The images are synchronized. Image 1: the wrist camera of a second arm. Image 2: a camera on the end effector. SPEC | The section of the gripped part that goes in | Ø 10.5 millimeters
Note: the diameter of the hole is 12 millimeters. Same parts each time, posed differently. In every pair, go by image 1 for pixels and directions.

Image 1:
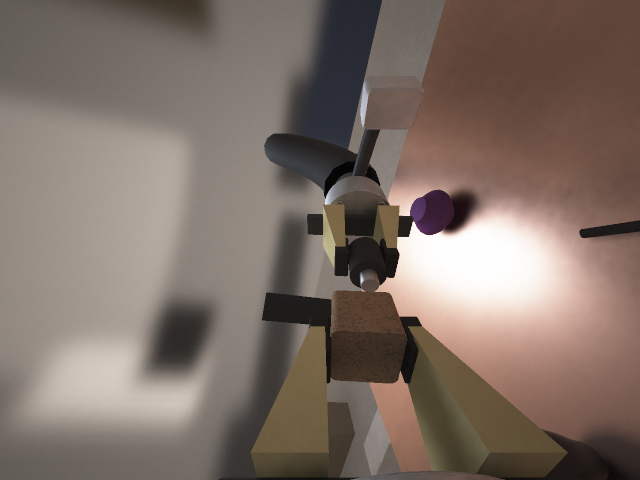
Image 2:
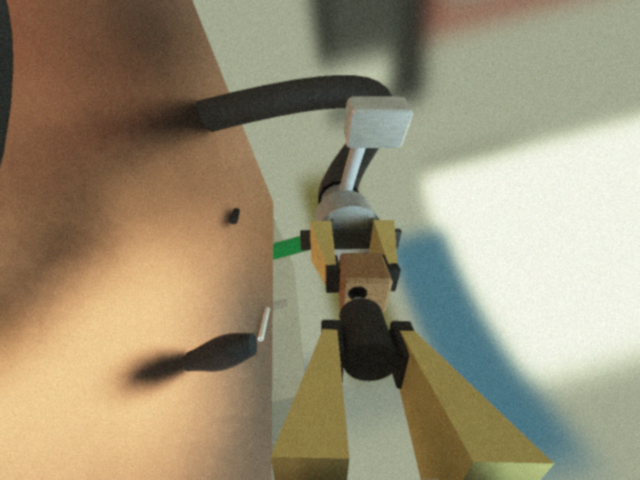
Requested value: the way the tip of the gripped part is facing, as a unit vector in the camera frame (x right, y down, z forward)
[-0.06, 0.53, -0.85]

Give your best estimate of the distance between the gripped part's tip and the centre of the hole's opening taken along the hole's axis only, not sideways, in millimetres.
11.3 mm

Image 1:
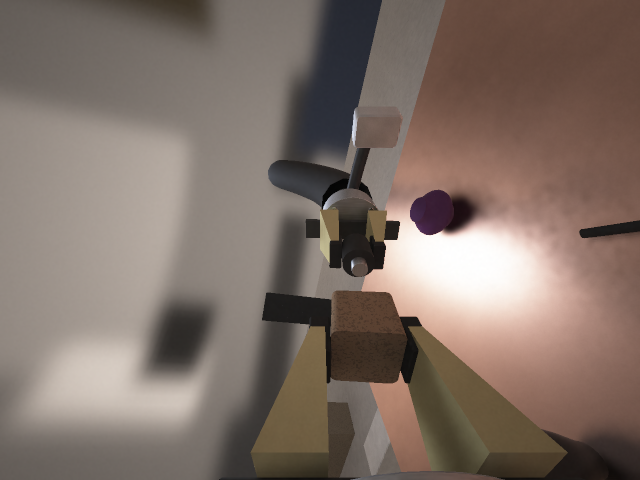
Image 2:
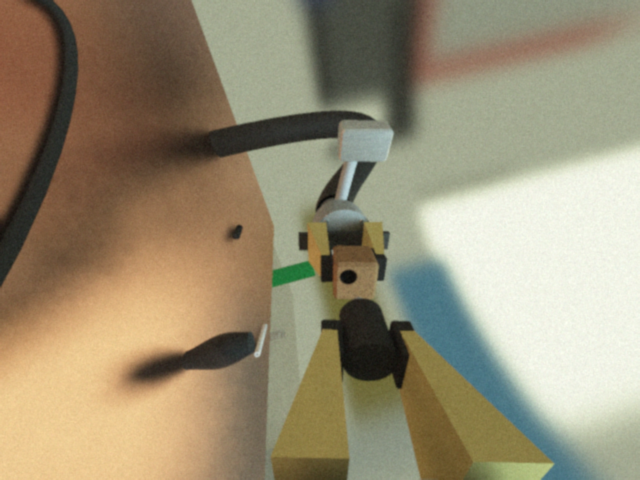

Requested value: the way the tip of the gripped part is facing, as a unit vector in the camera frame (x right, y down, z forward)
[-0.06, 0.41, -0.91]

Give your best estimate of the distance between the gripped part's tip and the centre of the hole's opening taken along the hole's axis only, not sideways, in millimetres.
28.8 mm
